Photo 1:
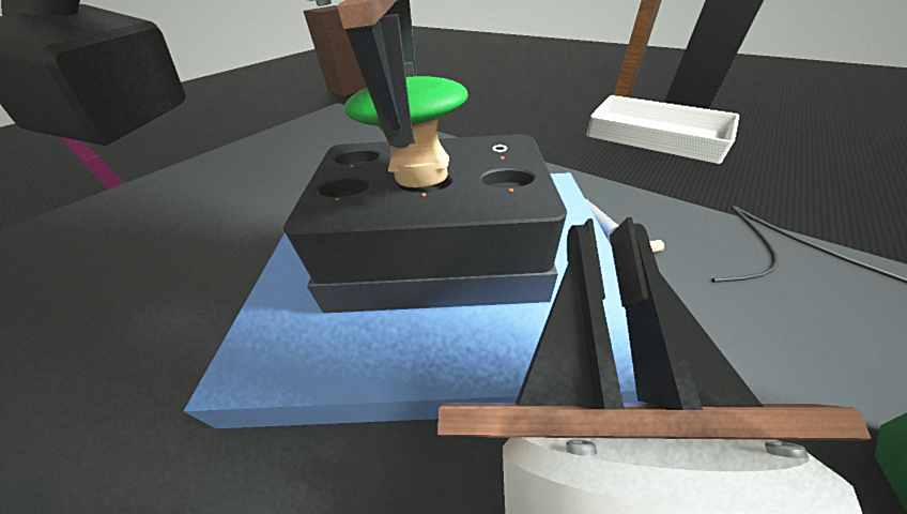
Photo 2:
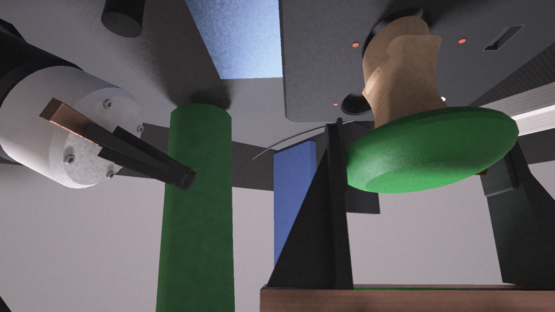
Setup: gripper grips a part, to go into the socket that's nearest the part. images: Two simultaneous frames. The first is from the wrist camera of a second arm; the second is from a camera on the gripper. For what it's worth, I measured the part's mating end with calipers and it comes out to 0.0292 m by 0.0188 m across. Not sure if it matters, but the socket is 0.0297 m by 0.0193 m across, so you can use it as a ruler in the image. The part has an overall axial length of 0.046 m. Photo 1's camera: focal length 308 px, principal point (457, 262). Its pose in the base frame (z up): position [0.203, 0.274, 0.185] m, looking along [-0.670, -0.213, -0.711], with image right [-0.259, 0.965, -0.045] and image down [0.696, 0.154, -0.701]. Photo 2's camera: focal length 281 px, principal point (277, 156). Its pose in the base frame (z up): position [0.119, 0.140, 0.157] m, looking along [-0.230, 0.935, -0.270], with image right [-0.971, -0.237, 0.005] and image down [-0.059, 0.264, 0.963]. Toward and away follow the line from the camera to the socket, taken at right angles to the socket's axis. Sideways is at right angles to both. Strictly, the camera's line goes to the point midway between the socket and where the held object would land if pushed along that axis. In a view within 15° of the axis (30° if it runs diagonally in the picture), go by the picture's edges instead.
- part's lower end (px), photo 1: (421, 178)
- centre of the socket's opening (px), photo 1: (425, 181)
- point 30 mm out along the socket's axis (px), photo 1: (418, 128)
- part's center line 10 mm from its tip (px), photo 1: (418, 161)
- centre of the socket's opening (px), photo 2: (394, 42)
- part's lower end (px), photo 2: (392, 48)
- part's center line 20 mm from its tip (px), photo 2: (401, 99)
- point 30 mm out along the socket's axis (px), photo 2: (405, 122)
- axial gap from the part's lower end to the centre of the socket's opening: 3.3 mm
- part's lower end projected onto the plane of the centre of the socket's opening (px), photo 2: (391, 40)
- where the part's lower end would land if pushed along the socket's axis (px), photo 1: (422, 183)

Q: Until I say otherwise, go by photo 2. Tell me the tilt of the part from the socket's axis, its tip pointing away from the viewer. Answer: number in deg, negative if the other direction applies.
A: 3

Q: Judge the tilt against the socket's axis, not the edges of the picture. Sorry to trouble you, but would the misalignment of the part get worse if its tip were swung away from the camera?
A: Yes

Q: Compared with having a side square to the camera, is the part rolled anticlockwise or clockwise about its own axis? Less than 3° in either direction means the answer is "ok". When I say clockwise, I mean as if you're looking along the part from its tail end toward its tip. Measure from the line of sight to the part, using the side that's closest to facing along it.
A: clockwise

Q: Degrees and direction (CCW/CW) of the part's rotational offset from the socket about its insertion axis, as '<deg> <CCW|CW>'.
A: 4 CW

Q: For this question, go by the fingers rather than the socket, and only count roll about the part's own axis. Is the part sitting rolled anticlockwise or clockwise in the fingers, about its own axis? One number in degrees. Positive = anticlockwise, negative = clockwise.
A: -5

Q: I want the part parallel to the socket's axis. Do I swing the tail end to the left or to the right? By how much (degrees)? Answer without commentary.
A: 1° left

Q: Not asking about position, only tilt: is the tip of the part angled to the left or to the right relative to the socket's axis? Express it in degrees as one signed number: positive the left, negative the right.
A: 1

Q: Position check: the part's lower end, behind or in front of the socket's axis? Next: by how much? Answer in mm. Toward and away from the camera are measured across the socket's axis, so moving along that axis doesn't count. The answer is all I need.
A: 1.9 mm in front

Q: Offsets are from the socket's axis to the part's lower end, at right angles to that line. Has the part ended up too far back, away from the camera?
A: No

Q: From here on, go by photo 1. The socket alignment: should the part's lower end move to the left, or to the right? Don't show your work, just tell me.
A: right

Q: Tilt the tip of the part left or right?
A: Left

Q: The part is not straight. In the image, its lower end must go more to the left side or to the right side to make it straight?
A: left
